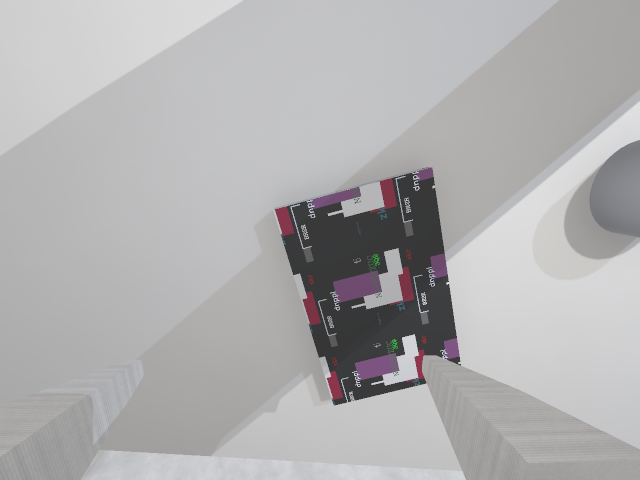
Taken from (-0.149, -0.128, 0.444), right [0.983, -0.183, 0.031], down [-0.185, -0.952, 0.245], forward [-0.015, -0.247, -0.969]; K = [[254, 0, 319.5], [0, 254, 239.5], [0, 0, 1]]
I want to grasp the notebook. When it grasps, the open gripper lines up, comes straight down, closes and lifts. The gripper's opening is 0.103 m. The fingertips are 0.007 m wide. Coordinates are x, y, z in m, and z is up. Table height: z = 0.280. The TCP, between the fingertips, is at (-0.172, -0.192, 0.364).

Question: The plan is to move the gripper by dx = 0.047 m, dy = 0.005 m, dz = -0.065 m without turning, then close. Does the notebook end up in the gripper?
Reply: No.

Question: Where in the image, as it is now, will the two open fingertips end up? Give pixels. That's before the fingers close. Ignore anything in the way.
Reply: (285, 268) and (453, 267)

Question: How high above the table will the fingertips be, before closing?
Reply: 0.019 m

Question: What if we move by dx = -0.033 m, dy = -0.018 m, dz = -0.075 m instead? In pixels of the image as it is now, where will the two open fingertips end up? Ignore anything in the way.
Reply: (177, 315) and (330, 314)

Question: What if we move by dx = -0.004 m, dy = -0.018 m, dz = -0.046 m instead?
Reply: (199, 335) and (383, 332)

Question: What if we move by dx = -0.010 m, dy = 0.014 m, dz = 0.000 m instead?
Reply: (99, 338) and (391, 335)
